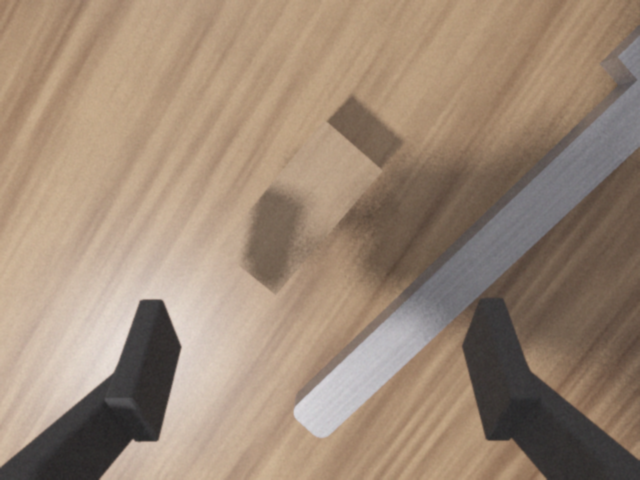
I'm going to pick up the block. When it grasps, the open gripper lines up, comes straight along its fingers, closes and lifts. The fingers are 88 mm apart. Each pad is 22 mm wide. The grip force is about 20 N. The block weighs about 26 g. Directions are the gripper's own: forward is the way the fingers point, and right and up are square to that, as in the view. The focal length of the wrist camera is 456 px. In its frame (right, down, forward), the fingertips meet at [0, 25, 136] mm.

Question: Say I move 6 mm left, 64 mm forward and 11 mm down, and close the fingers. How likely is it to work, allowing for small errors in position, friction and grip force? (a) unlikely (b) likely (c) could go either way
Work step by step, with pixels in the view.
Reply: Open fingertips: [200, 212] and [412, 211]
Their height above the table: 11 mm
Way in: clear.
The fingers overlap it by 22 mm from their tips.
Width at the pads: 54 mm
Once gripped, the pads press on it head-on.
Weight: about 26 g
Center of mass: [300, 207]
The pads can hold that.
Answer: b

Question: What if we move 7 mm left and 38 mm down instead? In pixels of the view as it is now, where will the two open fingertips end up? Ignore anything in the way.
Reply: [179, 387] and [426, 386]

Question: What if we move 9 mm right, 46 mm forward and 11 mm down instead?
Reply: [230, 240] and [458, 239]

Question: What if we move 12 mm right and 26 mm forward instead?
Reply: [227, 260] and [487, 259]

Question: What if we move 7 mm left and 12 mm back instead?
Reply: [138, 358] and [453, 357]
